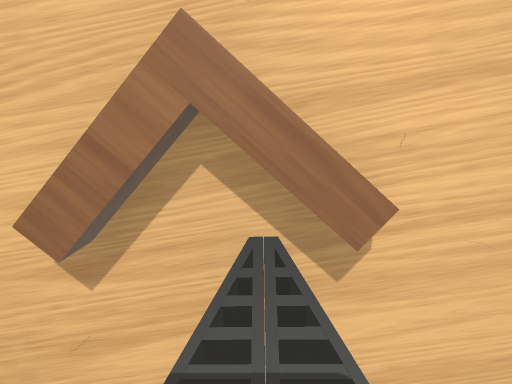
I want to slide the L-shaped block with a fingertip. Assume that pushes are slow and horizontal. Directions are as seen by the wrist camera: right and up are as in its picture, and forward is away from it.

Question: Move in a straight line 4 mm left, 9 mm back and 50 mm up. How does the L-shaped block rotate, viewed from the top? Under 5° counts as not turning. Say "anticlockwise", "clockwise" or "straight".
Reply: anticlockwise
